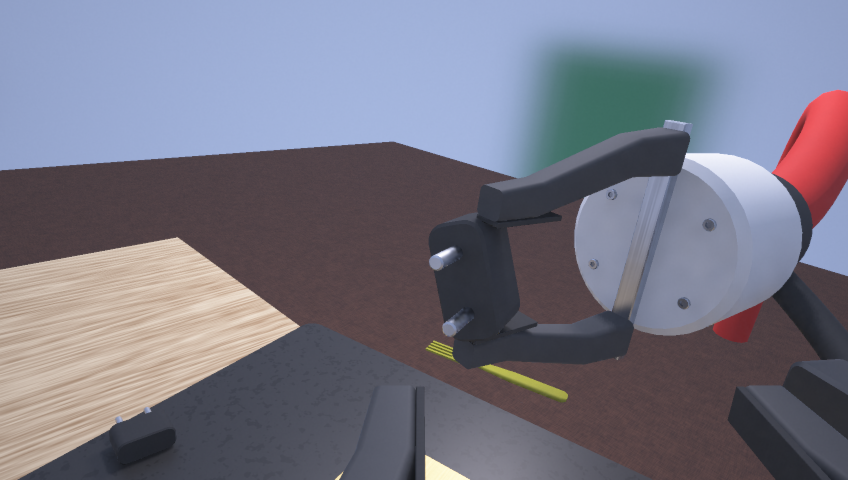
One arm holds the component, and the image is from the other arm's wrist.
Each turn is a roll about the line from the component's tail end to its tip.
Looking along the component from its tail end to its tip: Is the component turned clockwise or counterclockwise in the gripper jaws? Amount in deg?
23 deg clockwise
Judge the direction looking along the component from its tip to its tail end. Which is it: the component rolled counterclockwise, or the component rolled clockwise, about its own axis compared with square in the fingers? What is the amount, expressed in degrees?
23 deg counterclockwise
